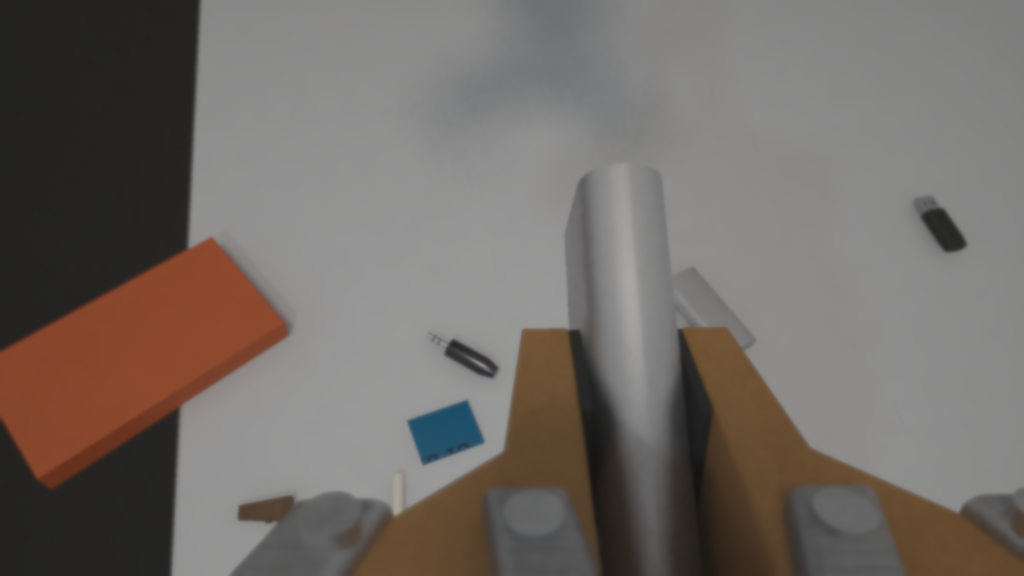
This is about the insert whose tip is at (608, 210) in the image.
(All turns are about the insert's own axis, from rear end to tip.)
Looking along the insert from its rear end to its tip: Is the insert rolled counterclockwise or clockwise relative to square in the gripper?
clockwise

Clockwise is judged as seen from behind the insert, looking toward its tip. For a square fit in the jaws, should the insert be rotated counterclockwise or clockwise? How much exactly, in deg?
counterclockwise, 2°

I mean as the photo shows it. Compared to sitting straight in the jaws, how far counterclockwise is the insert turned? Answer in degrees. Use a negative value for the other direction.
-2
